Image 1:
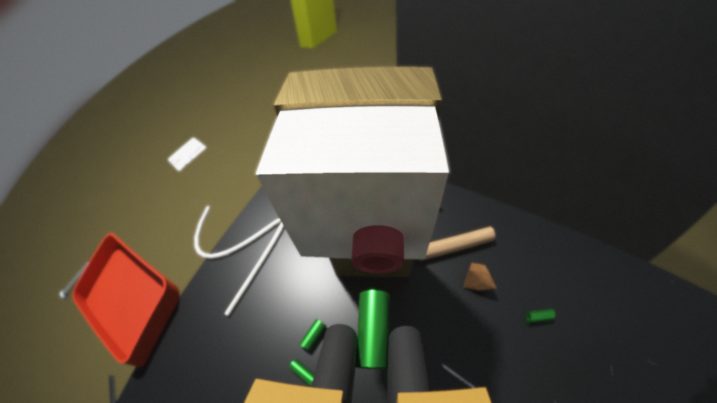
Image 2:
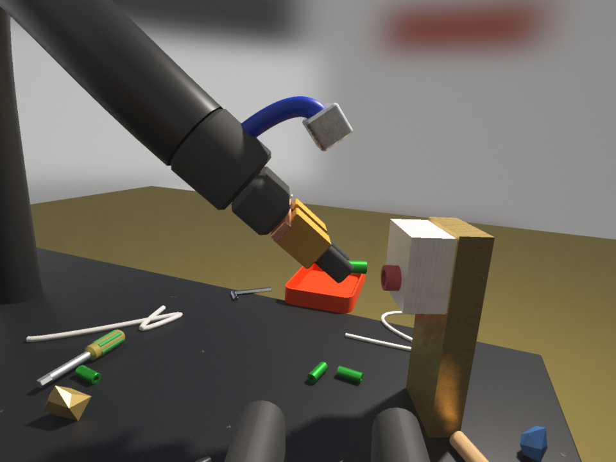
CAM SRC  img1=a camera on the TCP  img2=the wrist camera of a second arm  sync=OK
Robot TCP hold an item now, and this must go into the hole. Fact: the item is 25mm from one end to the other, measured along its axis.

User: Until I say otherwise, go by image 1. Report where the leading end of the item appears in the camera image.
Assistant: (374, 295)

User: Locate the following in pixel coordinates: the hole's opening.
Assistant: (377, 263)

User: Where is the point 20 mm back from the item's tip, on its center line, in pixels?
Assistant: (372, 353)

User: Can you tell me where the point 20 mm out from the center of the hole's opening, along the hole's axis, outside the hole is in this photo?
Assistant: (375, 314)

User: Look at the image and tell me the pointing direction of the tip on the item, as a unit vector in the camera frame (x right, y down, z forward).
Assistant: [0.06, -0.81, 0.58]

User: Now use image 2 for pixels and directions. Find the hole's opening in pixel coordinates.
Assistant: (383, 277)

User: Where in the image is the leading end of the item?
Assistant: (365, 267)

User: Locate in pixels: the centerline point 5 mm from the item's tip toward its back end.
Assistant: (359, 267)

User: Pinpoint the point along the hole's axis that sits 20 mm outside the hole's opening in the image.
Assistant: (358, 277)

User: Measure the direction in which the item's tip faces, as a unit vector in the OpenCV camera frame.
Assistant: [1.00, 0.03, 0.06]

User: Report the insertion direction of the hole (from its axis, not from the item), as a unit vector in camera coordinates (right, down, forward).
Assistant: [1.00, 0.03, 0.06]

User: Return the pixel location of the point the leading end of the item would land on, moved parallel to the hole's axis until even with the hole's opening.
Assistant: (384, 267)

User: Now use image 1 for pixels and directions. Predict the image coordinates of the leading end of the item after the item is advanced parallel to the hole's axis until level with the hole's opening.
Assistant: (376, 254)

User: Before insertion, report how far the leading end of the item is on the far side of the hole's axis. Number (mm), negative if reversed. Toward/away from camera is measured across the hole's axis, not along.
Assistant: -8.1

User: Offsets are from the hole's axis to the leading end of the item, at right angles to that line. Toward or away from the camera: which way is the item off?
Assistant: Toward the camera

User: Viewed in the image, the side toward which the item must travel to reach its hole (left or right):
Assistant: Right
